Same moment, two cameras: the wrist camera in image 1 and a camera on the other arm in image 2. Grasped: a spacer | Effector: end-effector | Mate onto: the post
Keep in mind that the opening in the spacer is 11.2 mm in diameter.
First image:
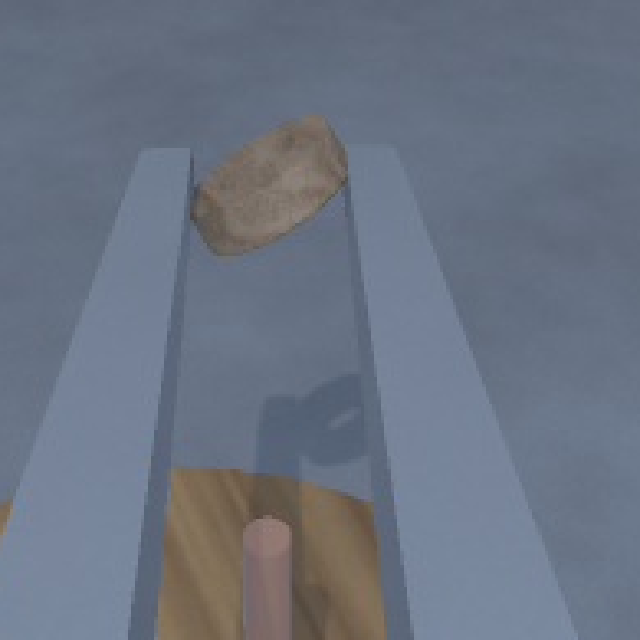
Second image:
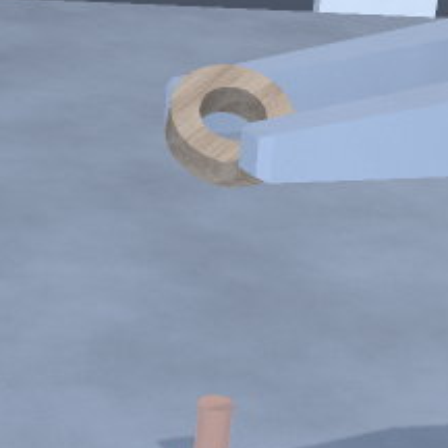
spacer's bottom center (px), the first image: [280, 204]
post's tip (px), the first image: [267, 536]
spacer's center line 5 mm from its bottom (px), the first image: [260, 170]
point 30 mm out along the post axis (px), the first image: [266, 343]
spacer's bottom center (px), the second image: [226, 138]
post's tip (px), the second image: [216, 402]
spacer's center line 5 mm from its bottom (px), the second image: [232, 118]
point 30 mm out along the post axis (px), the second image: [232, 247]
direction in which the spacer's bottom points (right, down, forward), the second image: [-0.17, 0.44, 0.88]
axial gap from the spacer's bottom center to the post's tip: 49 mm
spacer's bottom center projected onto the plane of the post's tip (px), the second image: [201, 400]
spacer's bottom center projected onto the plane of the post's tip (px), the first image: [281, 524]
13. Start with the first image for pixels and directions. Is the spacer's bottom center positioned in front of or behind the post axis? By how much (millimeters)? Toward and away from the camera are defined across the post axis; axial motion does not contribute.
behind, 2 mm
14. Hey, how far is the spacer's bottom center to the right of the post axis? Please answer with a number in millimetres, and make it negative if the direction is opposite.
2
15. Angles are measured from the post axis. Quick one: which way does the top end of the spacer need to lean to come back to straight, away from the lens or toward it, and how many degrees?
Toward the lens, 12°
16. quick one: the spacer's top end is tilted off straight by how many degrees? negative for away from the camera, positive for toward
-12°
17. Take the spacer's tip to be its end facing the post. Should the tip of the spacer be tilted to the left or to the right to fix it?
The tip should be tilted to the left.
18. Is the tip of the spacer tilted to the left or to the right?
The tip is tilted to the right.
